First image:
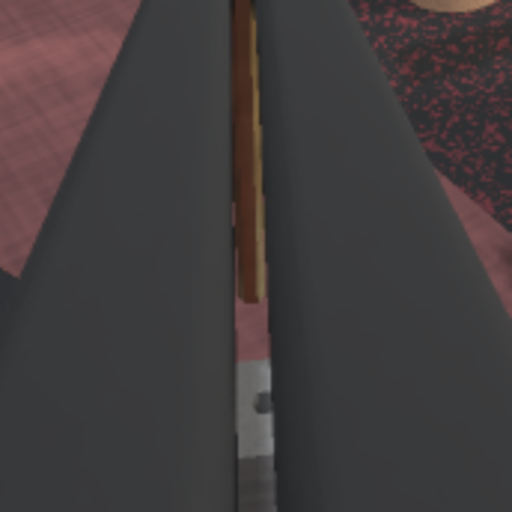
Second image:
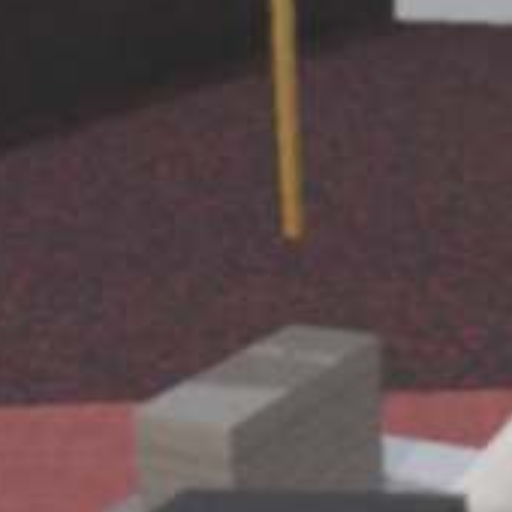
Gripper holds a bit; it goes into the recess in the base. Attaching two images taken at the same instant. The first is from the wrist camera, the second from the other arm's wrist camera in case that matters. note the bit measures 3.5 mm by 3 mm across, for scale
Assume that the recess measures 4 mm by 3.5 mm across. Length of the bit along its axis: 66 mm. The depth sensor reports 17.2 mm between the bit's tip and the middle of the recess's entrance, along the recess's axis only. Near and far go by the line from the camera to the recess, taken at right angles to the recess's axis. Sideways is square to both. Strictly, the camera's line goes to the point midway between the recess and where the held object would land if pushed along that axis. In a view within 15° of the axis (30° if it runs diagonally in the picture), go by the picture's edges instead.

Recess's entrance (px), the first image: [265, 402]
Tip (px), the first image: [251, 296]
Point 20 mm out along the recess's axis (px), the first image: [248, 275]
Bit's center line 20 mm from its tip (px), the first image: [247, 161]
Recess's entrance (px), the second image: [298, 352]
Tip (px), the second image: [291, 234]
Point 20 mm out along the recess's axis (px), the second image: [294, 215]
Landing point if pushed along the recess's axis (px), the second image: [295, 352]
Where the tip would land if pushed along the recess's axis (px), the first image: [266, 405]

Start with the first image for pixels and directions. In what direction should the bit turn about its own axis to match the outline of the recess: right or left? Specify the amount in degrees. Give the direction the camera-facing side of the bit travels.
Hard to tell from this view: somewhere between 25° left and 7° right. I'd look again from closer, or from another side.

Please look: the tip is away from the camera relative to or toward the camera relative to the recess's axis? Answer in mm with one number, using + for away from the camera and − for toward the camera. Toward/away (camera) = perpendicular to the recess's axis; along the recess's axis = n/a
-0.5
